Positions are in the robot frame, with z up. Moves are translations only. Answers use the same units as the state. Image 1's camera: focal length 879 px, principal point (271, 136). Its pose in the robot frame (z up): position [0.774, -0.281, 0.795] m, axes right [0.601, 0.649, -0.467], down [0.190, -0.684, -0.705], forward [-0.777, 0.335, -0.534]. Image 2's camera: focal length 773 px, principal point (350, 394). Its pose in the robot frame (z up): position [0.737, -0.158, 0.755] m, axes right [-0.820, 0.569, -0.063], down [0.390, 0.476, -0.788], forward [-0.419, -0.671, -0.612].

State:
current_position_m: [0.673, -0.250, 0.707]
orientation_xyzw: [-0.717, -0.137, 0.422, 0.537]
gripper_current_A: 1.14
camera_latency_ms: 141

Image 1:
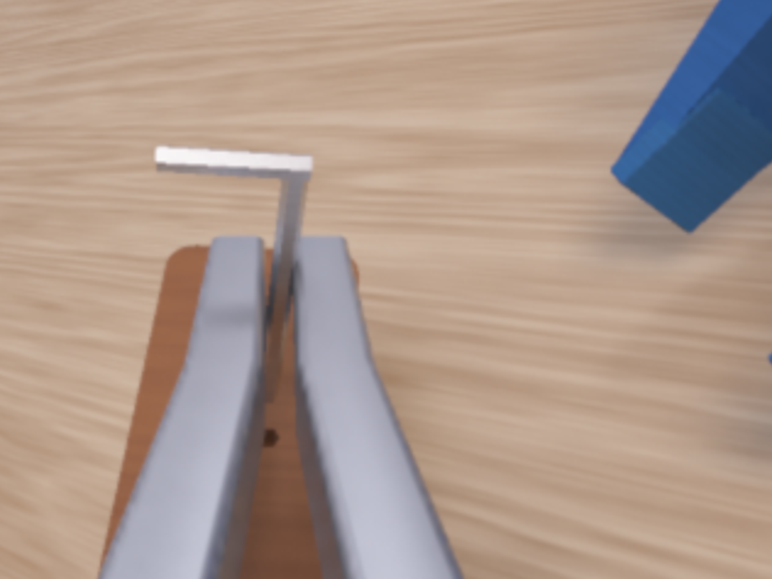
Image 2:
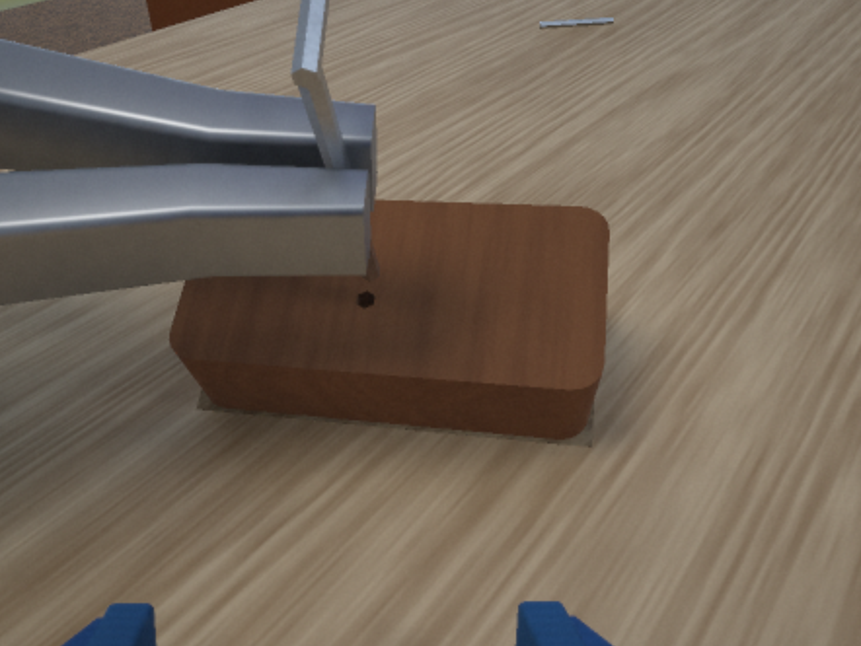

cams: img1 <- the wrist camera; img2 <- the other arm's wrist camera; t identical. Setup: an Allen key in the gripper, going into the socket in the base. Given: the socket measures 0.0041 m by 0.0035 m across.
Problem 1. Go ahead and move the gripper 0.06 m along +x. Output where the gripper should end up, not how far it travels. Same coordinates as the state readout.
[0.733, -0.250, 0.707]
